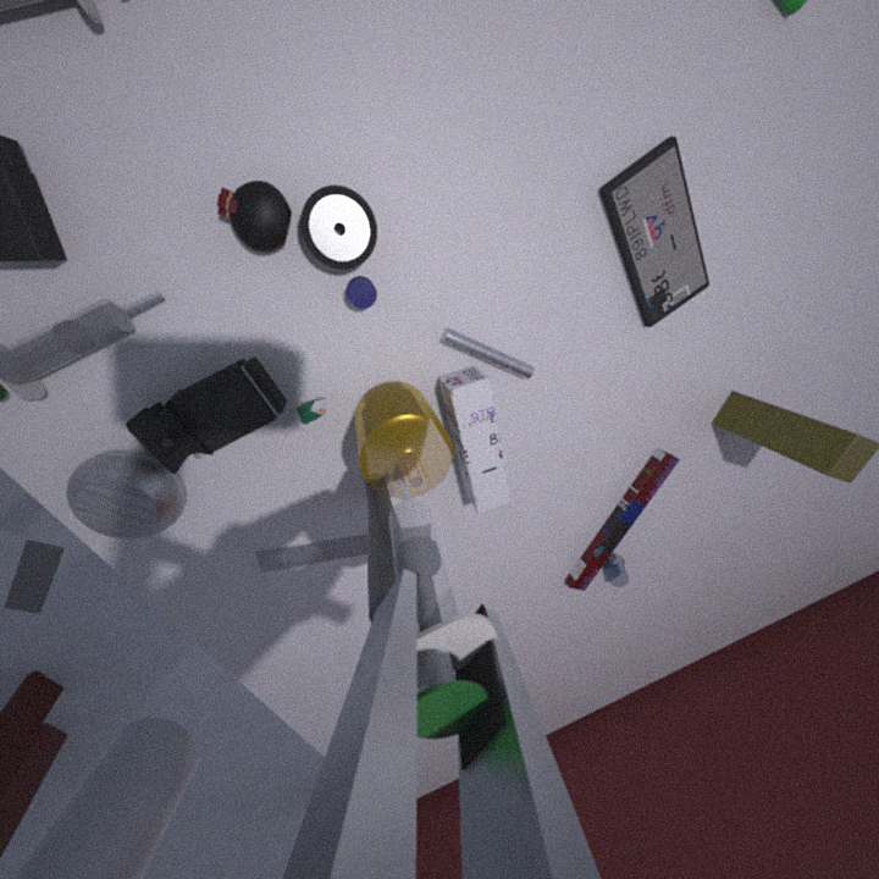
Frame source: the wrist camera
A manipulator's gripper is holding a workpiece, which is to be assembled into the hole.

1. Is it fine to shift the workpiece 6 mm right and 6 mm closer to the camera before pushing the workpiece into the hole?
Not yet. That move goes the wrong way. Tilt the workpiece's back end 4 deg right, pivoting on its tip. Move the workpiece 6 mm right and 6 mm farther from the camera. Then guide it straight in.
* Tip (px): (404, 485)
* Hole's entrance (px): (416, 482)
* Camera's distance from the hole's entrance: 19.3 cm
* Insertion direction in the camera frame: [-0.24, -0.42, 0.88]
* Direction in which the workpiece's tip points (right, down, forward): [-0.18, -0.45, 0.87]
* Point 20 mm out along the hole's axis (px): (424, 505)
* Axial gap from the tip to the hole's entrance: 8 mm
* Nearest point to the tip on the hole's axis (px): (419, 491)
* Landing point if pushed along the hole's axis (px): (401, 476)
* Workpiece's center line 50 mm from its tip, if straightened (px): (427, 559)
